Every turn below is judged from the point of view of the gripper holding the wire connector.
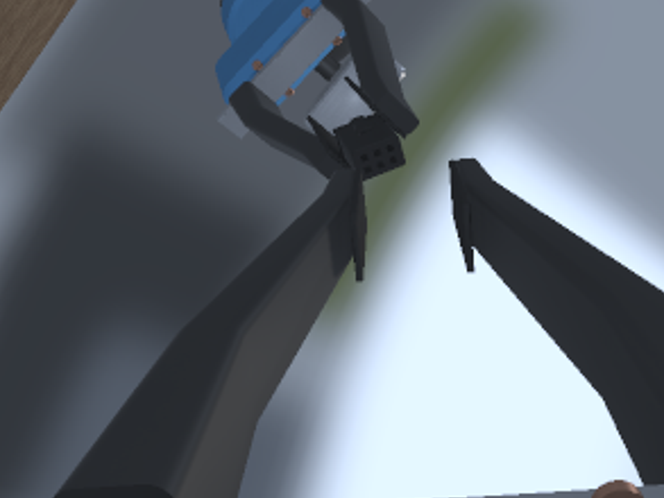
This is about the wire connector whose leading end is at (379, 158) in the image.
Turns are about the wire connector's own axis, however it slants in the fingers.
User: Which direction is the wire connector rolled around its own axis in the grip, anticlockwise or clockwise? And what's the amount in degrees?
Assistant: anticlockwise, 29°
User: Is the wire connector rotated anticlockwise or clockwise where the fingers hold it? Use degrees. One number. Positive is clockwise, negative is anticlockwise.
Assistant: -29
